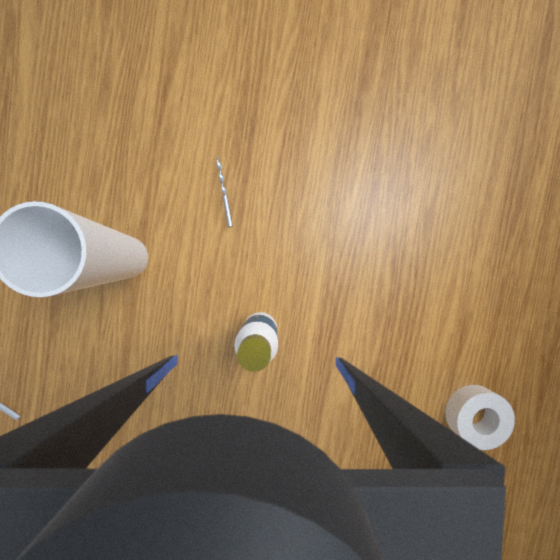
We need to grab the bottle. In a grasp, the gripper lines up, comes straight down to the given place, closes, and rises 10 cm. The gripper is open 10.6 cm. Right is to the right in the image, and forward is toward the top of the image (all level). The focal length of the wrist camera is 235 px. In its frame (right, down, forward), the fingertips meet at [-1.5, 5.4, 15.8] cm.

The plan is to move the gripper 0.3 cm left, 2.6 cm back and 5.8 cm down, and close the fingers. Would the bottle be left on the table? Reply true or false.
true
